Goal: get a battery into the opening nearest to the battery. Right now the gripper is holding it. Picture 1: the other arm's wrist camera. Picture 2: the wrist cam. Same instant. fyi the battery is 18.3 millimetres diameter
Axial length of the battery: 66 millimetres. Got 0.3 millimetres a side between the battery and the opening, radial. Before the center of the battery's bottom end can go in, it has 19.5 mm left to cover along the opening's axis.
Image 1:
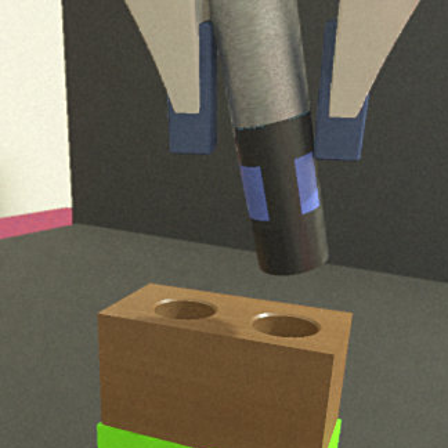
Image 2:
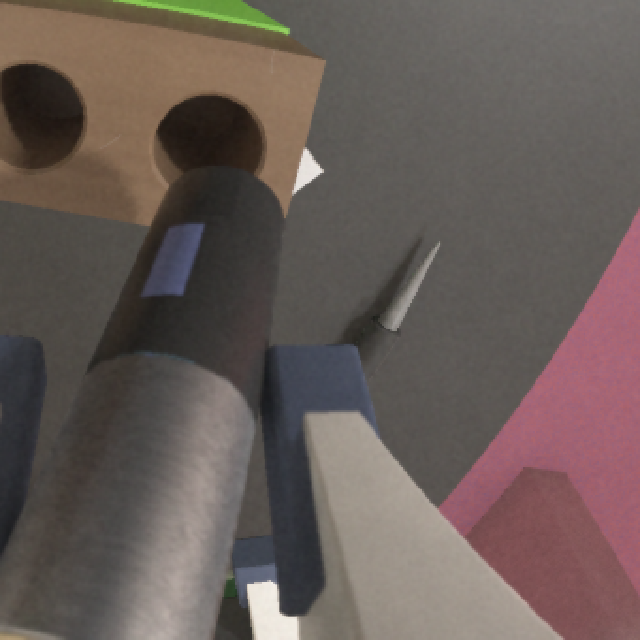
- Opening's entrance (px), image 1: (285, 324)
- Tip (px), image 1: (293, 261)
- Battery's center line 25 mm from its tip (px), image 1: (278, 167)
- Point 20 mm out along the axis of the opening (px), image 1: (291, 255)
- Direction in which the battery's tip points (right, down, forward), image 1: [0.23, 0.86, 0.46]
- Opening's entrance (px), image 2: (208, 149)
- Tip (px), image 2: (222, 219)
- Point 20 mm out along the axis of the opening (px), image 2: (218, 191)
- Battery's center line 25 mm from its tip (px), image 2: (188, 338)
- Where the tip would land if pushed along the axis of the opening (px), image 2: (212, 174)
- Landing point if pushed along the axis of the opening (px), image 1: (286, 330)
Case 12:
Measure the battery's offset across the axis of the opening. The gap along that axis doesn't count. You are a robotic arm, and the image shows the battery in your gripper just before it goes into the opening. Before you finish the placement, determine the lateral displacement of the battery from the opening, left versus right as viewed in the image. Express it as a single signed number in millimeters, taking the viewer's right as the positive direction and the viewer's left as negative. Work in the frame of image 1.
+0.7 mm
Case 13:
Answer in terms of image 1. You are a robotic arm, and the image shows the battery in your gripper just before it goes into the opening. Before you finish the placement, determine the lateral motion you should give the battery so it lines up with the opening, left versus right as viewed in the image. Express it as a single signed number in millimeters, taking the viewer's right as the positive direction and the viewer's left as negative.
-0.7 mm
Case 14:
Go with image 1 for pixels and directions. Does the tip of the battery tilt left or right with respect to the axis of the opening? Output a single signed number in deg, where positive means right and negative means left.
13
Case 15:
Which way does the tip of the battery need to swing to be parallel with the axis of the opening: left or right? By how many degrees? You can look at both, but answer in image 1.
13° left
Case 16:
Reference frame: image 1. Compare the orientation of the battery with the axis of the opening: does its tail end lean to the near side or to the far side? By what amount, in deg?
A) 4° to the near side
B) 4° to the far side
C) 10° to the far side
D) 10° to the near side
D
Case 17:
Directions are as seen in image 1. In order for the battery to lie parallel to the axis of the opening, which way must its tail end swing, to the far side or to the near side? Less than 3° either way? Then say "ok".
Far side
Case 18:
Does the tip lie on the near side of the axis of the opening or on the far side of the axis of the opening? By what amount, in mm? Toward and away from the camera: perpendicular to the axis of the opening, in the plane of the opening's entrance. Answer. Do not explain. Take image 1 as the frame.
4.5 mm to the near side
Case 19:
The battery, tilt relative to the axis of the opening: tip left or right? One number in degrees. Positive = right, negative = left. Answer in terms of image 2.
15
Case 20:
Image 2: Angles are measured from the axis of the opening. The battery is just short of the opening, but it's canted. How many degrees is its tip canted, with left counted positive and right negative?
-15°
